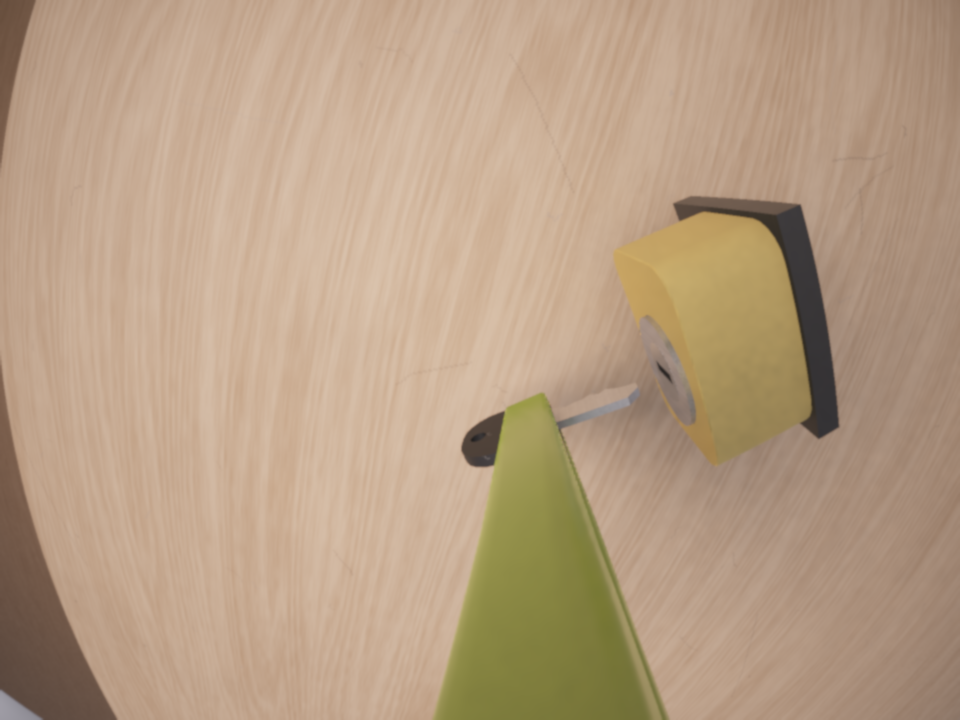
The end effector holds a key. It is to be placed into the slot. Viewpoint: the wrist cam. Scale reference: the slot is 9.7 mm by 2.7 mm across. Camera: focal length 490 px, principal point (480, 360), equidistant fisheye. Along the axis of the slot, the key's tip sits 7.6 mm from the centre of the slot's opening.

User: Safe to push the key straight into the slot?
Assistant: No. Swing the key's tail end 4 degrees down in the image and 4 degrees towards the camera, pivoting on its tip. Roll it 2 degrees clockwise, as seen from its tail end. Shift the key 1.0 mm up in the image and 2.0 mm away from the camera. Then guide it straight in.
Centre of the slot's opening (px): (664, 372)
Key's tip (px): (637, 388)
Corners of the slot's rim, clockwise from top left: (655, 360), (670, 374), (673, 384), (659, 369)
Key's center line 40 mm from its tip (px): (476, 443)
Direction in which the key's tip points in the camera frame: [0.91, -0.34, -0.22]
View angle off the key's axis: 87 degrees
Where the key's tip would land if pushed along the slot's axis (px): (667, 375)
